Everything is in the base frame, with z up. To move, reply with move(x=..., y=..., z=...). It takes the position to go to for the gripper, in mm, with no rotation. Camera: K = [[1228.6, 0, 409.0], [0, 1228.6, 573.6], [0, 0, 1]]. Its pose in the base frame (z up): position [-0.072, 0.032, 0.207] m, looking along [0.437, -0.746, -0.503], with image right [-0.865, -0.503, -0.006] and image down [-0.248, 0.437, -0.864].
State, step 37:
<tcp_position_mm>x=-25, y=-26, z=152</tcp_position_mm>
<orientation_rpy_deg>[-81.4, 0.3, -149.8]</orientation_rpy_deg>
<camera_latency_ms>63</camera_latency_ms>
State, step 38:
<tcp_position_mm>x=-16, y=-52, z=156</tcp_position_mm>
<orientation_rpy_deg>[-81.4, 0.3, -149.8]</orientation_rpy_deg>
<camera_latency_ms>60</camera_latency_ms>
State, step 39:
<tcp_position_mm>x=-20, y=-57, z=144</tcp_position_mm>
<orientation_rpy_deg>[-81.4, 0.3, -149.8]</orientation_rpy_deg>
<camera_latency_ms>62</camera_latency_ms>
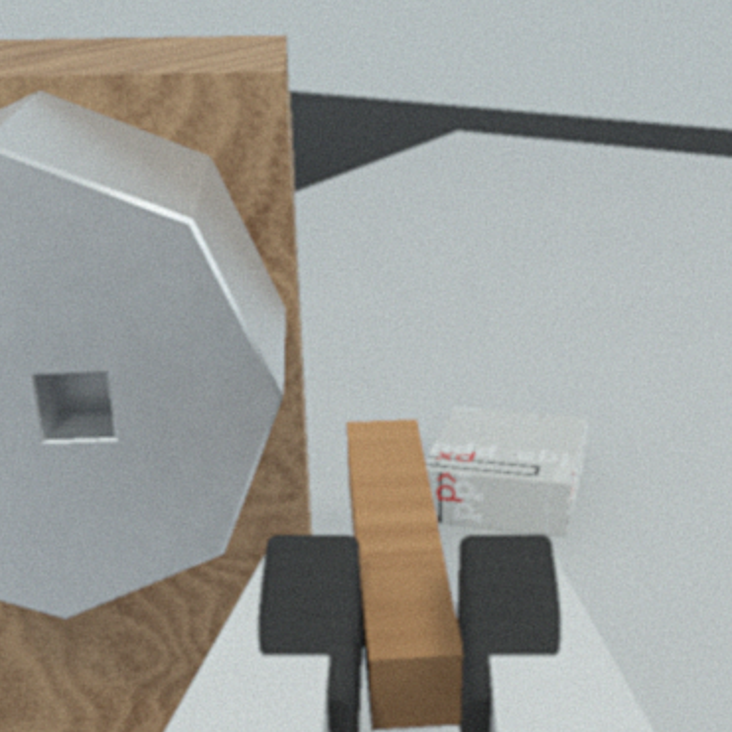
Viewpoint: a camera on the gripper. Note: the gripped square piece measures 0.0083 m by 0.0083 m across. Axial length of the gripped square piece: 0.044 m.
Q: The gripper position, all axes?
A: x=-20, y=-57, z=144

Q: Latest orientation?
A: [-81.4, 0.3, -149.8]

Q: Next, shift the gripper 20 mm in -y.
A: move(x=-20, y=-77, z=144)
